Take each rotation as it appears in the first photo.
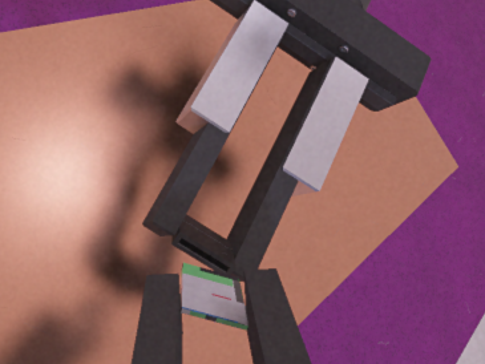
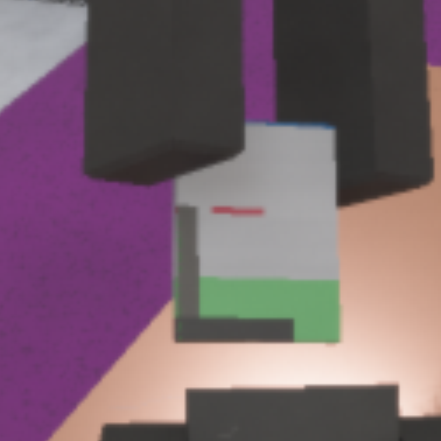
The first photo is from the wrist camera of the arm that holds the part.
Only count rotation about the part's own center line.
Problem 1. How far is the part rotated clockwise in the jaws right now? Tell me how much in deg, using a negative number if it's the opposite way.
+20
